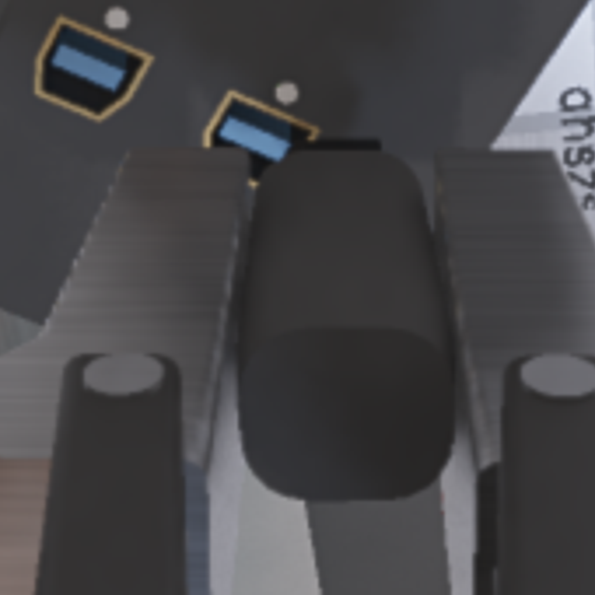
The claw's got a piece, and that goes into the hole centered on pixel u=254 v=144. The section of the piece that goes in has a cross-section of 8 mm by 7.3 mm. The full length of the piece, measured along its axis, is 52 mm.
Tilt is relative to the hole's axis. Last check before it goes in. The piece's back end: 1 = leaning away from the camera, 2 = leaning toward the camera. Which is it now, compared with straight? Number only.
2
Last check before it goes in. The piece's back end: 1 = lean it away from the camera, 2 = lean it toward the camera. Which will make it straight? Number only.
1
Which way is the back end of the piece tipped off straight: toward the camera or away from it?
The back end is tipped toward the camera.
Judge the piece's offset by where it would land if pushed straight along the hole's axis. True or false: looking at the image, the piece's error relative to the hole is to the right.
True
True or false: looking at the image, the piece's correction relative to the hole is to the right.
False
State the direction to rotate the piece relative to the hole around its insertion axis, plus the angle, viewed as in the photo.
clockwise, 28°
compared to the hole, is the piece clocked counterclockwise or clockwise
counterclockwise
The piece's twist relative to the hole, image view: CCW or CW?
CCW
